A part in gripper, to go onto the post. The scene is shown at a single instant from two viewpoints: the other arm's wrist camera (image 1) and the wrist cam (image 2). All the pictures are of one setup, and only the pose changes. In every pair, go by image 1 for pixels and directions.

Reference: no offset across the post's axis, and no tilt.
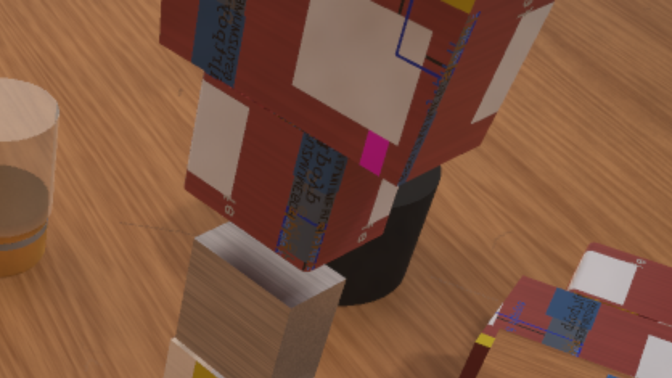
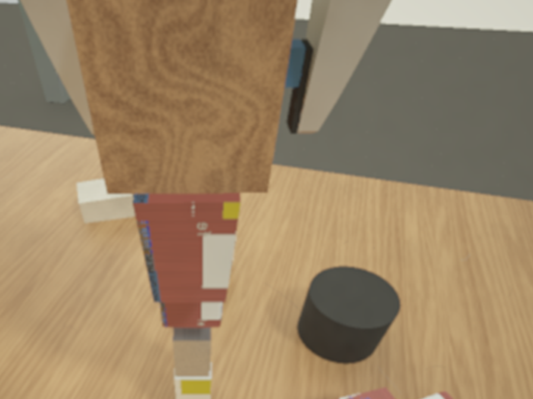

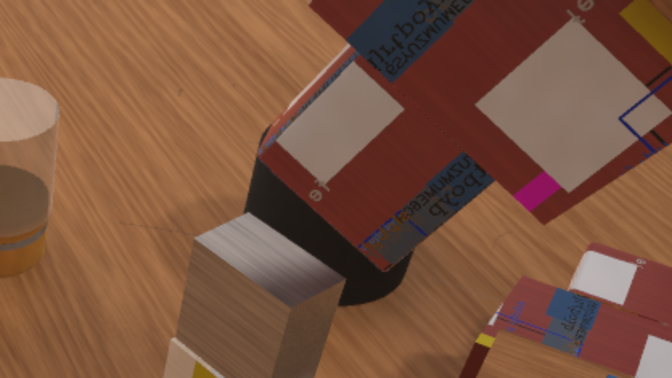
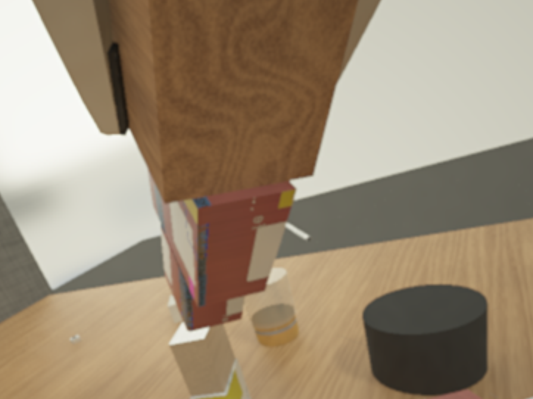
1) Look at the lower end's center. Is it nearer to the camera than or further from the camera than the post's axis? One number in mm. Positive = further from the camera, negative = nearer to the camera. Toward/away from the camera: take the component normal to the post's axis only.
+5

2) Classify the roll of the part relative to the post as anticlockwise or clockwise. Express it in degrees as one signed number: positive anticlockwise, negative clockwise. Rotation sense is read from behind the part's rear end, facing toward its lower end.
+29

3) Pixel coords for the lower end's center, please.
(327, 194)

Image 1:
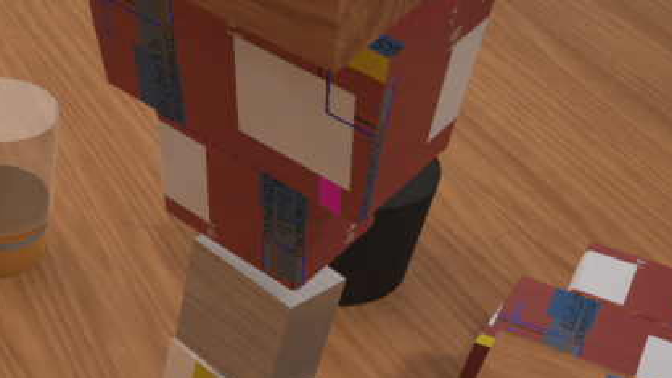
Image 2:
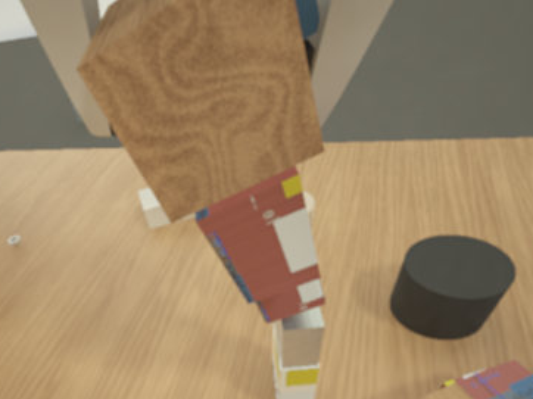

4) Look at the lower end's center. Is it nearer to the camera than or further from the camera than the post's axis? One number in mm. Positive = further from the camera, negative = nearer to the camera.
-4

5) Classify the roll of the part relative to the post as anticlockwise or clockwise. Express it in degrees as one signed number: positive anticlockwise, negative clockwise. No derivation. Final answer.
+4

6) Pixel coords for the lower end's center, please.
(266, 215)

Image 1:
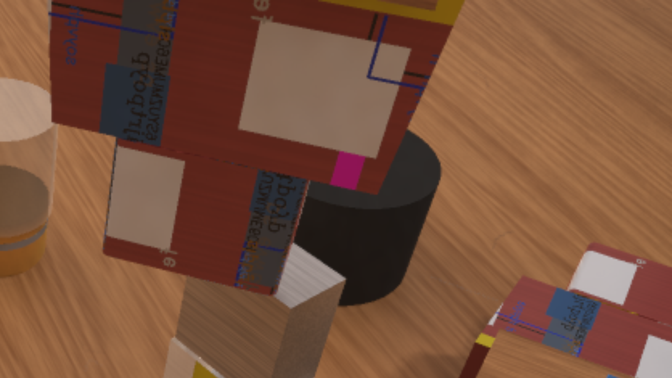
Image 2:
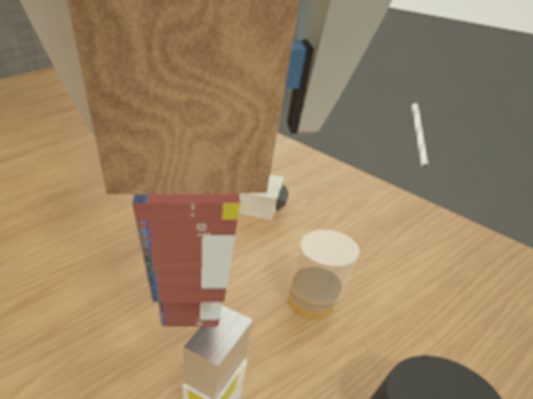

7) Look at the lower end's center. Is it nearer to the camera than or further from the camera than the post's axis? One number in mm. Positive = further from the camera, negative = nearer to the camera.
-9

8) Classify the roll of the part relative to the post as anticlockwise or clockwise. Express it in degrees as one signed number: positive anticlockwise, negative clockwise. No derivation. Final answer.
+33

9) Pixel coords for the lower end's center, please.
(199, 243)
